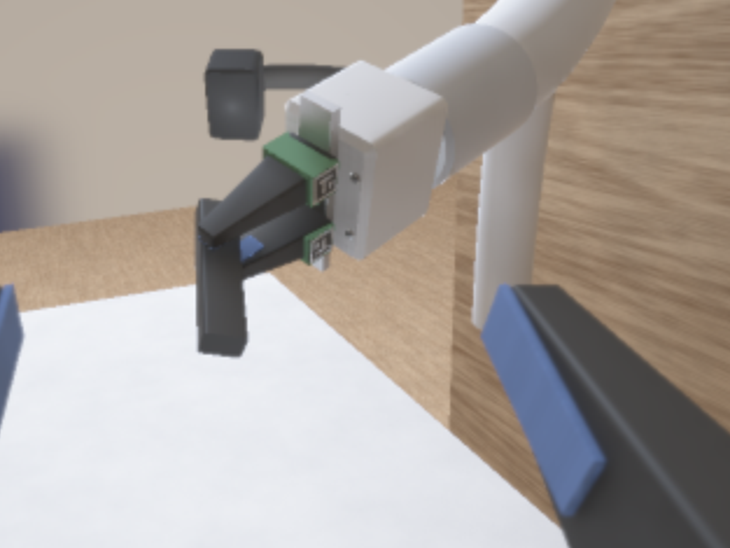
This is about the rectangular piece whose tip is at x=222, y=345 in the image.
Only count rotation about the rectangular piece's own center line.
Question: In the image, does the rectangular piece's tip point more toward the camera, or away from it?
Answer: toward

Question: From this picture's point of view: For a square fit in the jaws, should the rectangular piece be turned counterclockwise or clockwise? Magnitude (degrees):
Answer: counterclockwise, 18°

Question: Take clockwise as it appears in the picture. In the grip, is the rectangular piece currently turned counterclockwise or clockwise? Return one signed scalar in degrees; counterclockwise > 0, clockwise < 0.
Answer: -18
